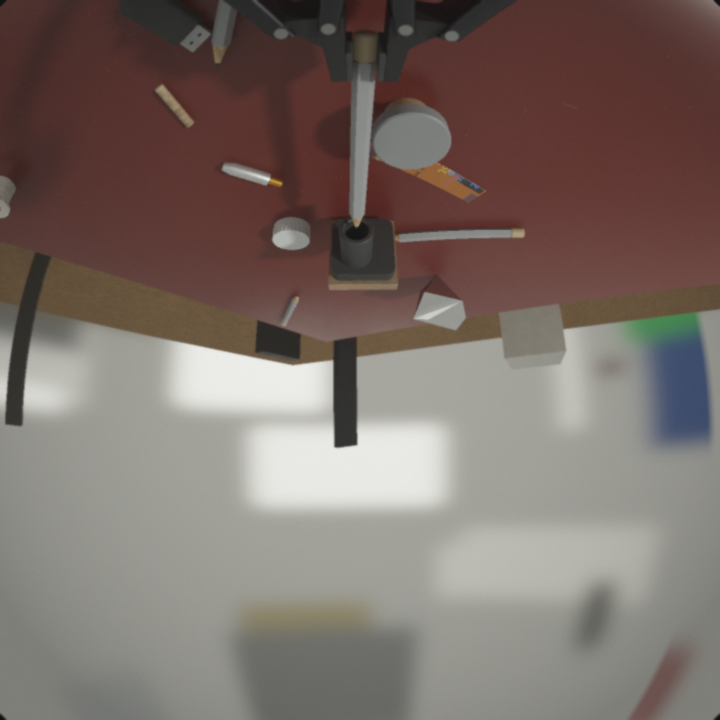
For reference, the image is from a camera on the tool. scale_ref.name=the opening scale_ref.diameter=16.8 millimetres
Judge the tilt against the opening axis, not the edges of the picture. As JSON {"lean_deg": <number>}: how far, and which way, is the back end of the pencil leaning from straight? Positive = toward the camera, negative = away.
{"lean_deg": -2.4}
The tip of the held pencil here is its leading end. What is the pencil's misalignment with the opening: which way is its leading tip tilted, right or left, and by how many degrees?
Left, 1.6 degrees
